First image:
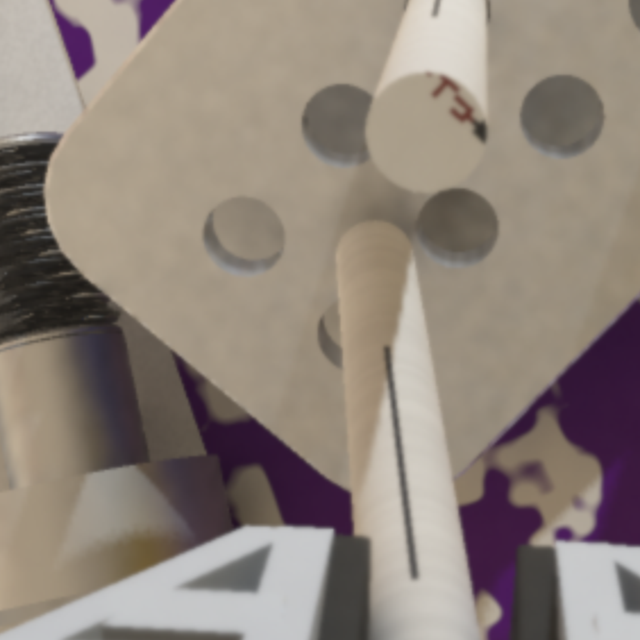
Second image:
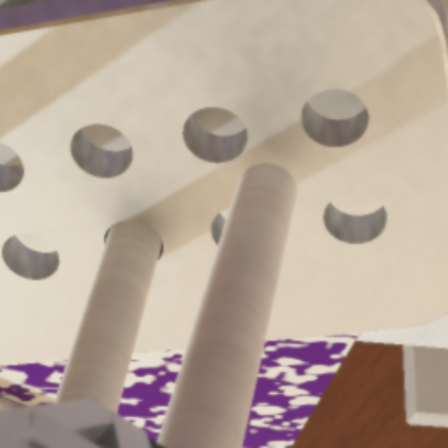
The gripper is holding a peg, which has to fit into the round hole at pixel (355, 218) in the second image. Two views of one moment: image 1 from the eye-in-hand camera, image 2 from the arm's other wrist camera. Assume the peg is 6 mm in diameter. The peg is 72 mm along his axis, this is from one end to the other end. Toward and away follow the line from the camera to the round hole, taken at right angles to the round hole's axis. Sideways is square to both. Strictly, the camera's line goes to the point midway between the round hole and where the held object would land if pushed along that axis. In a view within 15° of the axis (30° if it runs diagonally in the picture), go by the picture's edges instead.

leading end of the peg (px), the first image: (374,256)
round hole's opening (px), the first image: (244,236)
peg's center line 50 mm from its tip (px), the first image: (418,619)
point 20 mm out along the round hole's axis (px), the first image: (205,308)
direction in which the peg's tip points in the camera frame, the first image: [-0.09, -0.46, 0.89]
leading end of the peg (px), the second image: (267,190)
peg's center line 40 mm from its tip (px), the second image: (204,426)
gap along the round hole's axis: 5 mm
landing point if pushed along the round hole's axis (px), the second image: (272,162)
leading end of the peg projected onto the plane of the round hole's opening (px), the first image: (378,240)

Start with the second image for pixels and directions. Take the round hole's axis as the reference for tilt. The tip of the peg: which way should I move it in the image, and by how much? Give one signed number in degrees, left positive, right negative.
2°

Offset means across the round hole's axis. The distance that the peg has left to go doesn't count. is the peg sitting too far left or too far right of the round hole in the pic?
too far left

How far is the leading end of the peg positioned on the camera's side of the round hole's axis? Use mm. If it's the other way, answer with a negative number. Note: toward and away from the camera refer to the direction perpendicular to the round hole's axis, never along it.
6

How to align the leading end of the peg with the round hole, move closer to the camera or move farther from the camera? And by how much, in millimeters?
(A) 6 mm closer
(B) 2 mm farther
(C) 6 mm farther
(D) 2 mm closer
C

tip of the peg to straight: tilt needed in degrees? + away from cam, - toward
-9°

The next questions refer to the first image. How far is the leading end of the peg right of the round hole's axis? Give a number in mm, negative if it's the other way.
10

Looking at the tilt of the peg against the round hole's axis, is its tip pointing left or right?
left

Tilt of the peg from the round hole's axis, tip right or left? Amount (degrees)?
left, 8°
